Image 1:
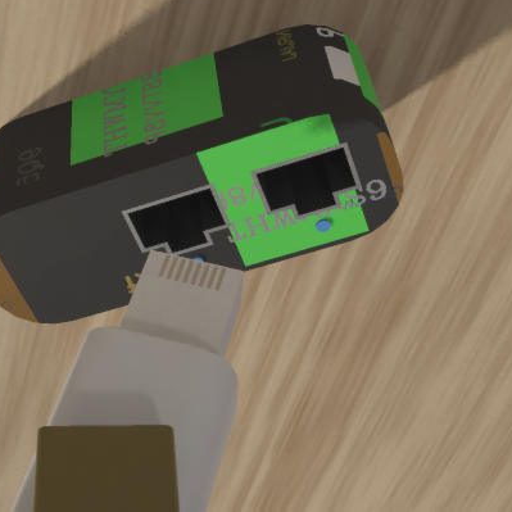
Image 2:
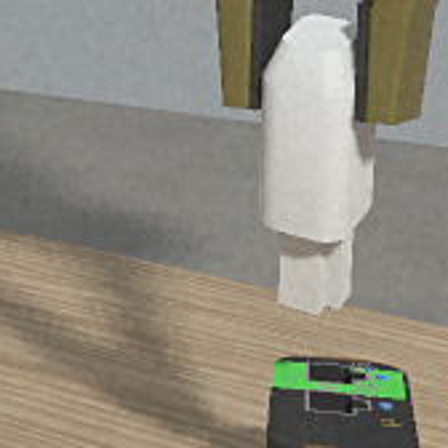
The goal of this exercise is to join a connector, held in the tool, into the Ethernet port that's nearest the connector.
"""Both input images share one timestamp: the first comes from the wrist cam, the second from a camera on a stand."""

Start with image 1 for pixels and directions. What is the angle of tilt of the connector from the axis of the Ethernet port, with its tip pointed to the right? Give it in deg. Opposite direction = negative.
19.8
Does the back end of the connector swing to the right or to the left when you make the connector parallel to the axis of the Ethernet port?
right
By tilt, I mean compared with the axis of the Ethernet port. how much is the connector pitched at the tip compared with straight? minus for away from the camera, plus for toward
+6.1°
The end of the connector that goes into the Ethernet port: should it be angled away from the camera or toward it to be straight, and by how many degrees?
Away from the camera, 6.1°
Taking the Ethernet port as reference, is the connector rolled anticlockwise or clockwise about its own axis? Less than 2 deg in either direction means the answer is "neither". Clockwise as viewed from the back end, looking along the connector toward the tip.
clockwise
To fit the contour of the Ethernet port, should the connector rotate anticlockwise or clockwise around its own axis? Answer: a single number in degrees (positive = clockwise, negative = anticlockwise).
-20.8
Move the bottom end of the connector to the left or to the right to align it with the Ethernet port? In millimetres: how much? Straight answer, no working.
left, 2 mm
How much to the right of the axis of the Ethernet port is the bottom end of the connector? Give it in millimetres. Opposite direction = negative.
2
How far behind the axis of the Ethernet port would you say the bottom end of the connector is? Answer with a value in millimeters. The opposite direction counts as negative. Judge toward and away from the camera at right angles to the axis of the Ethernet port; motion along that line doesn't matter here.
-4
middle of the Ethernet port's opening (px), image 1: (176, 218)
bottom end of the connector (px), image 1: (196, 276)
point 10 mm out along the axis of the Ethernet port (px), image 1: (180, 268)
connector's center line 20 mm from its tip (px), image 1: (148, 408)
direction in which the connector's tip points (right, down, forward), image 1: [0.33, -0.68, 0.66]
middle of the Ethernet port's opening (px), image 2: (331, 401)
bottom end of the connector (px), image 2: (311, 293)
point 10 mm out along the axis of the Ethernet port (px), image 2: (333, 339)
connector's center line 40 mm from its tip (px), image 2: (321, 71)
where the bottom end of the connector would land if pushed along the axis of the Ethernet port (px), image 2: (308, 395)
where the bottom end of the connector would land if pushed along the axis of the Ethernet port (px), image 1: (188, 193)
